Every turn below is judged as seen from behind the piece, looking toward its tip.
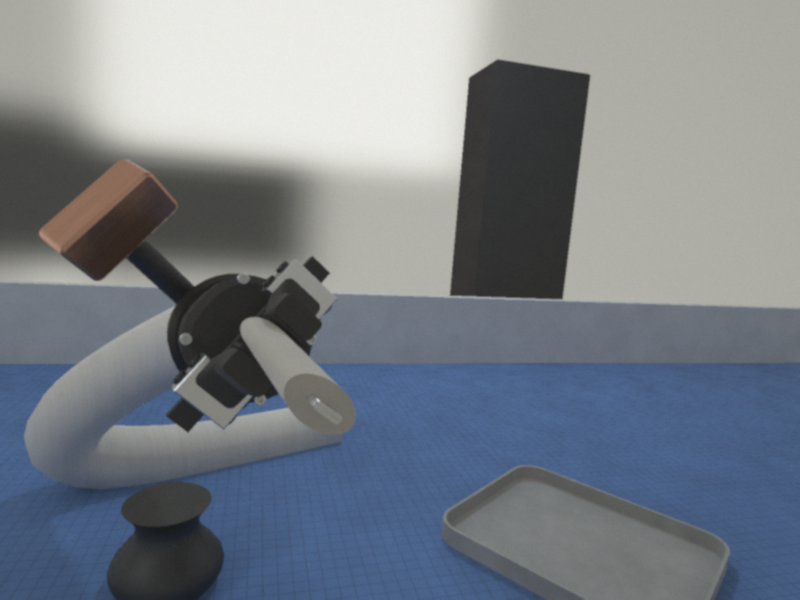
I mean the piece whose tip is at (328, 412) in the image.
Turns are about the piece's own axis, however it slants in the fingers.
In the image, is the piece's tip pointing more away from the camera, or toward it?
Toward
